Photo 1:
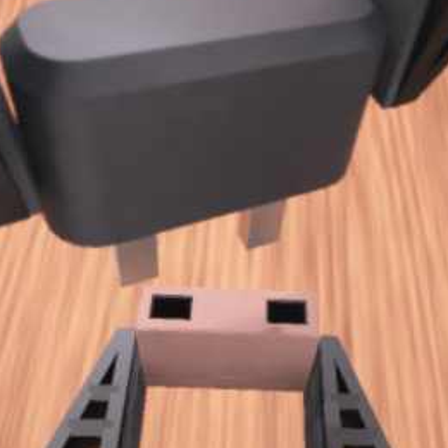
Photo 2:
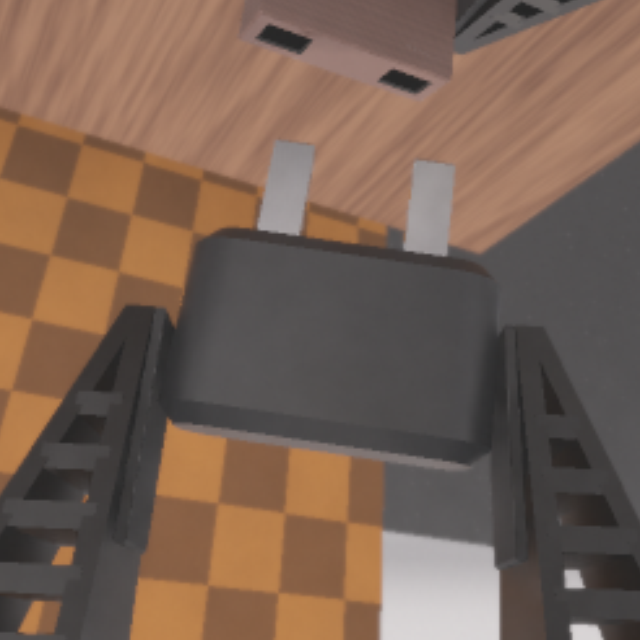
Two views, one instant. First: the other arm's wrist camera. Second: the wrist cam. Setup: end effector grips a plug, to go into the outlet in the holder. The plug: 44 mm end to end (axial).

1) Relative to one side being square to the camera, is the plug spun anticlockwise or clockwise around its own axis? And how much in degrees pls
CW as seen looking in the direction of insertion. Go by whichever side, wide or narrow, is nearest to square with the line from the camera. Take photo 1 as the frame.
23° anticlockwise
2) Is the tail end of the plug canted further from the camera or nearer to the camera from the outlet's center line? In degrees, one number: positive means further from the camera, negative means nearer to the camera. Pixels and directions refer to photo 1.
0
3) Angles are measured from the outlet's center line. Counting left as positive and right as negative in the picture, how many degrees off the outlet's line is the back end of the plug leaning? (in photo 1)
-2°
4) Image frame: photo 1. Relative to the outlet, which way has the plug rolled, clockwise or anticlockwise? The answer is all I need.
Anticlockwise
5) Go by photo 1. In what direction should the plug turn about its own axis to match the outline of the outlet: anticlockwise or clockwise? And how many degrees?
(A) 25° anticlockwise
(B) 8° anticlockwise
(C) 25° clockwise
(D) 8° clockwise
C
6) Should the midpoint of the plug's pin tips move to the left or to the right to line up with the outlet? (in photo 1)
Right
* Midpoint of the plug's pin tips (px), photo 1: [199, 256]
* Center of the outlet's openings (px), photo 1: [229, 309]
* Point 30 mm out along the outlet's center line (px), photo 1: [234, 197]
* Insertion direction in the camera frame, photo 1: [-0.05, 0.68, 0.73]
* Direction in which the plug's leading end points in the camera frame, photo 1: [-0.09, 0.68, 0.73]
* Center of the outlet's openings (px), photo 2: [346, 61]
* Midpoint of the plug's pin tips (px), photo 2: [365, 155]
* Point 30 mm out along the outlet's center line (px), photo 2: [323, 236]
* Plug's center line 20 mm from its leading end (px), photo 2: [346, 276]
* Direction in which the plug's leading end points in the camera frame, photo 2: [0.13, -0.89, 0.44]
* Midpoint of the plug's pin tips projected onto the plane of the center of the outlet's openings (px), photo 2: [374, 72]
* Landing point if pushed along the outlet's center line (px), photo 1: [200, 306]
